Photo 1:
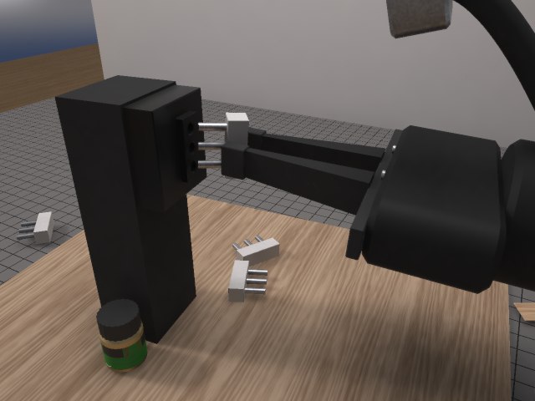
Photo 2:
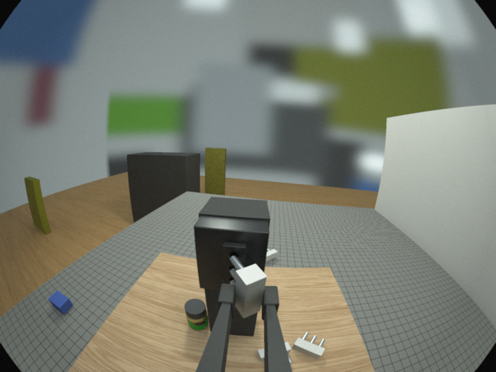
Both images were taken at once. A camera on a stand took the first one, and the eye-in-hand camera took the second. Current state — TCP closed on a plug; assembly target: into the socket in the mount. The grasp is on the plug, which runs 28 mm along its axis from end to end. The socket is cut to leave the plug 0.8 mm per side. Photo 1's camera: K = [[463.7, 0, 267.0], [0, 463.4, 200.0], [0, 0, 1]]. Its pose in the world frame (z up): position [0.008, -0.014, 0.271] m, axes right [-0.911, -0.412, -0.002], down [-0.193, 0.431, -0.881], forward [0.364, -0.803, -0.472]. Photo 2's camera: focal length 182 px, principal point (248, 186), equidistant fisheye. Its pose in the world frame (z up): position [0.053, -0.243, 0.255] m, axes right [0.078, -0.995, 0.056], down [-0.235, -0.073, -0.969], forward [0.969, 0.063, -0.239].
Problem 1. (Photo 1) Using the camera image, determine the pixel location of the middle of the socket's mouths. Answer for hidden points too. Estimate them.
(192, 147)

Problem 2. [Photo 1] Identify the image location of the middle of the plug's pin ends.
(198, 145)

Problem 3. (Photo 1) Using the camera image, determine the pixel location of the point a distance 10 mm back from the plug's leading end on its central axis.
(215, 146)

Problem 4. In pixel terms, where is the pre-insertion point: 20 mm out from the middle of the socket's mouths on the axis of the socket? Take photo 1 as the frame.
(222, 152)

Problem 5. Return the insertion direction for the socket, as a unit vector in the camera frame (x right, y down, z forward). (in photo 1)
[-0.93, -0.18, 0.33]

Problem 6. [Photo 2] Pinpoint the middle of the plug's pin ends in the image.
(232, 271)

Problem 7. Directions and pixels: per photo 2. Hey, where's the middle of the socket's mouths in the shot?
(233, 269)

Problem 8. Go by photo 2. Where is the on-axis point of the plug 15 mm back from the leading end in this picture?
(243, 285)

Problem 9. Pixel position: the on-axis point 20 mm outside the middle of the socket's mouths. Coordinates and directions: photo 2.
(230, 289)

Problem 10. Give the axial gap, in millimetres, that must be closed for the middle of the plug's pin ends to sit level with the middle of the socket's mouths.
4 mm

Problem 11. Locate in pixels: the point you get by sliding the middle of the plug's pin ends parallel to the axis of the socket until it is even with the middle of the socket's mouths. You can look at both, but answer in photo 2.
(233, 267)

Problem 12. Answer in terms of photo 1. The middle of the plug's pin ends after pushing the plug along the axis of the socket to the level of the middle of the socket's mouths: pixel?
(192, 144)

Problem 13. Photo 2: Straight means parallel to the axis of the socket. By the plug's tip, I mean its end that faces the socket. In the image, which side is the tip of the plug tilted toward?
Left

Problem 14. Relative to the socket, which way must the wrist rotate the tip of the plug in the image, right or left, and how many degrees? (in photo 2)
Right, 33 degrees

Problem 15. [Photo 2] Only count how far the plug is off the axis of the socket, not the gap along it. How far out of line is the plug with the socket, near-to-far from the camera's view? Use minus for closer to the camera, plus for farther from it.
-2 mm

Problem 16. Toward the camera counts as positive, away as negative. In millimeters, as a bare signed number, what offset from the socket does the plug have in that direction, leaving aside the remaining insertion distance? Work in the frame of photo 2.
2

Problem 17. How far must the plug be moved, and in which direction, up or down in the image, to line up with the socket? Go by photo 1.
2 mm down

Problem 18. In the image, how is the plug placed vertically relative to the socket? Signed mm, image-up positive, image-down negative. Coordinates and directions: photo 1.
+2 mm
